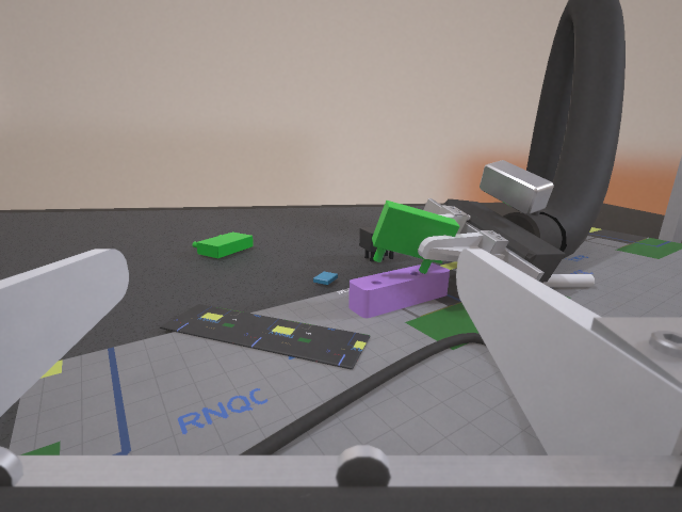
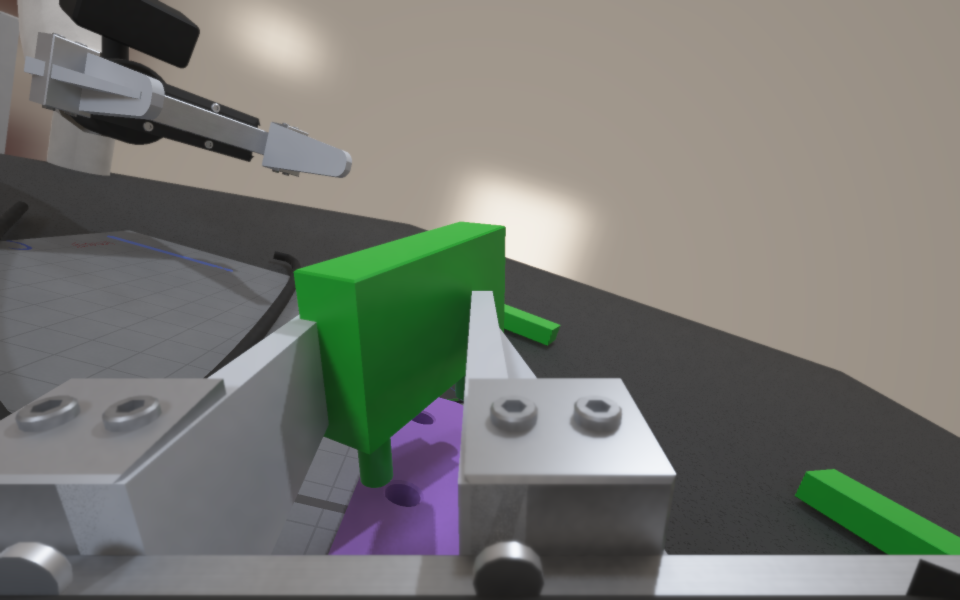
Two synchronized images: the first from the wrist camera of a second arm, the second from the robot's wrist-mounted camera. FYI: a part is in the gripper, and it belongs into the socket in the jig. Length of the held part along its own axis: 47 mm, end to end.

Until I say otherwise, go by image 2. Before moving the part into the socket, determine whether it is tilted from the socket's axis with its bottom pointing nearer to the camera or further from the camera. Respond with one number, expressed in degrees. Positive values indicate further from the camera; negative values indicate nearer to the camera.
+9
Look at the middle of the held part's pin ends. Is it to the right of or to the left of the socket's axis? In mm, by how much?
right, 2.3 mm
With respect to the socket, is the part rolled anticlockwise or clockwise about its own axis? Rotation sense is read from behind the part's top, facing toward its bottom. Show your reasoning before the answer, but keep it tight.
Across its bottom, its midline runs from (417, 428) to (439, 435)
Matched to the socket, that would run from (415, 431) to (441, 431)
So it's rolled about 28° clockwise
Answer: clockwise
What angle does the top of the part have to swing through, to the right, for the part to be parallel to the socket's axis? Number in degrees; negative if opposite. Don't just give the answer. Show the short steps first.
Bottom at (428, 431)
30 mm back along its center line: (423, 317)
If it were straight, that would be at (464, 317)
The difference has a component of 37.9 px to the left
At about 4.37 px/mm, that's 37.9 / 4.37 = 8.7 mm
Its top leans asin(8.7 / 30) = 17° that way, so its bottom points to the right
Answer: +17
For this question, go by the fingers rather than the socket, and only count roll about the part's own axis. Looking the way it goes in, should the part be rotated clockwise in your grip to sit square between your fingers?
No
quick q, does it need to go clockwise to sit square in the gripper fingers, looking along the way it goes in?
no
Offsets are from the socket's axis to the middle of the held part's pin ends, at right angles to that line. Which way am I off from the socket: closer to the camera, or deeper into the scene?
Closer to the camera.
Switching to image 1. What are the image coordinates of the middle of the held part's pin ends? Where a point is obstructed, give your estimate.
(400, 266)
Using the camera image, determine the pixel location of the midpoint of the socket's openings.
(396, 277)
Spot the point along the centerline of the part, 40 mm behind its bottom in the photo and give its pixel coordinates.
(419, 221)
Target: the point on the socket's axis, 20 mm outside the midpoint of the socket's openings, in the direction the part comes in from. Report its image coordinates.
(397, 253)
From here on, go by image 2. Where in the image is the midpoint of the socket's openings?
(413, 448)
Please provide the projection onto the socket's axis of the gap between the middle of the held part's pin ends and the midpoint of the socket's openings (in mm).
8.1 mm
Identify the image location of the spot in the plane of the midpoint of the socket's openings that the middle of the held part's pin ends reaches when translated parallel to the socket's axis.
(419, 460)
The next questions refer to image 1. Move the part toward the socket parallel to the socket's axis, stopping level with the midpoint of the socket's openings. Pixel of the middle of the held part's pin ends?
(399, 275)
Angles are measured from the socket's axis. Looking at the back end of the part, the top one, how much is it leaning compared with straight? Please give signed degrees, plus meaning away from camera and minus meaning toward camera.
-8°
